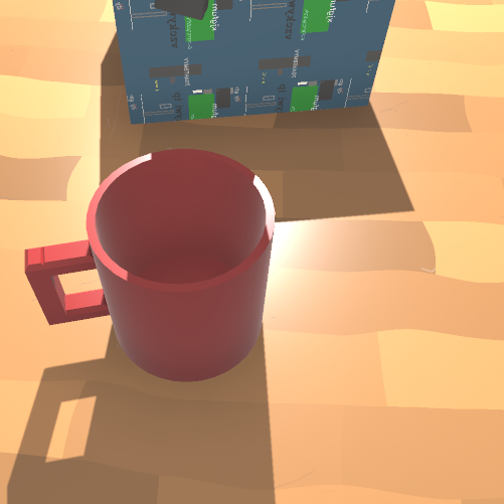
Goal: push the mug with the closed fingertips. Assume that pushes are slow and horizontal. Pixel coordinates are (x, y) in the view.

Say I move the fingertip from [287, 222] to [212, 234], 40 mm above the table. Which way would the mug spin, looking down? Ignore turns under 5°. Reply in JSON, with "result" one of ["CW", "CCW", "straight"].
{"result": "CCW"}
